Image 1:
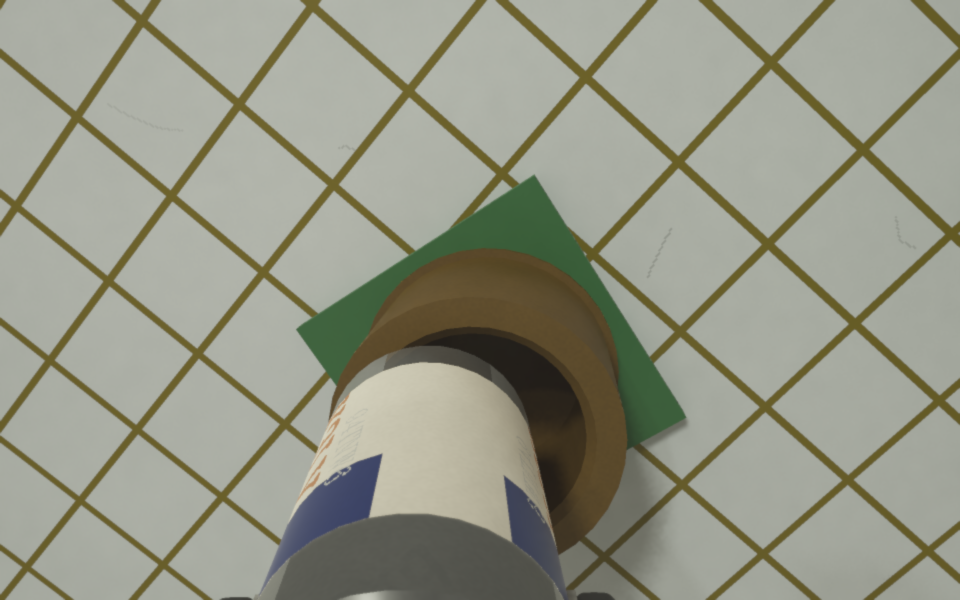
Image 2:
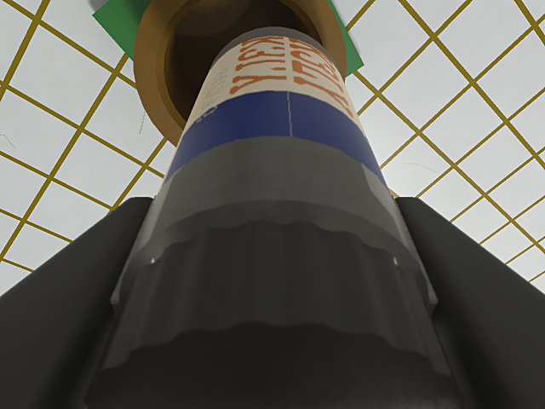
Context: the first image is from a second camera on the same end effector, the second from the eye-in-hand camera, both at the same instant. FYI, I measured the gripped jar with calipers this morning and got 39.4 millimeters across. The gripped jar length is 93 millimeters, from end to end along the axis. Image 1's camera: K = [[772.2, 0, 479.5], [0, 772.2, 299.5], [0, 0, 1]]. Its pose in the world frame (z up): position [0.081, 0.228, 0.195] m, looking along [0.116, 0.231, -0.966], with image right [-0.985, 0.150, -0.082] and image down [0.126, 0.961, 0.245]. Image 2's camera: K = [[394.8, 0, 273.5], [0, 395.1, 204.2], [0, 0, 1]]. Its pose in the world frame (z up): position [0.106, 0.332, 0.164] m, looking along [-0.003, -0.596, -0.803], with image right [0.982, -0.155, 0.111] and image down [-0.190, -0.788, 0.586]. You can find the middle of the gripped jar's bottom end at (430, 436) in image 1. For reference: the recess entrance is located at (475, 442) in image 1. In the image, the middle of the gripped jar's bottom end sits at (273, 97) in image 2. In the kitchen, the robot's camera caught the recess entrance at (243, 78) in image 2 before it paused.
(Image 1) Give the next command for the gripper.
Tilt the gripped jar's tail end 6° left, pivoting on its leading end. Shift the gripped jar 9.1 mm right. Then push it straight in.

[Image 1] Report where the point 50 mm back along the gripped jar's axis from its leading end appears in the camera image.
(417, 588)

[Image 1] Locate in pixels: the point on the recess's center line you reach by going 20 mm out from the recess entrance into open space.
(465, 488)

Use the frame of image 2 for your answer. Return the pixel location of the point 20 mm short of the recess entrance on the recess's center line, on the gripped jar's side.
(246, 104)

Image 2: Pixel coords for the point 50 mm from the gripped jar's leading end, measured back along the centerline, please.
(273, 196)

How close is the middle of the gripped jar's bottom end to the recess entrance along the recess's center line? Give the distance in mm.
6.3 mm

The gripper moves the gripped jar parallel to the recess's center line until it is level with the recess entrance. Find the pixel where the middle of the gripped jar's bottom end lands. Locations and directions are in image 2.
(271, 90)

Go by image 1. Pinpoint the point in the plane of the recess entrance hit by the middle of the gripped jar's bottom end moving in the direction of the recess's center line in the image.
(434, 424)

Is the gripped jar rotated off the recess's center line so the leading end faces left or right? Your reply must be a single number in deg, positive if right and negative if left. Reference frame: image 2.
+6

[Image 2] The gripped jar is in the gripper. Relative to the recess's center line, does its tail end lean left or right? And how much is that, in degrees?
left, 6°
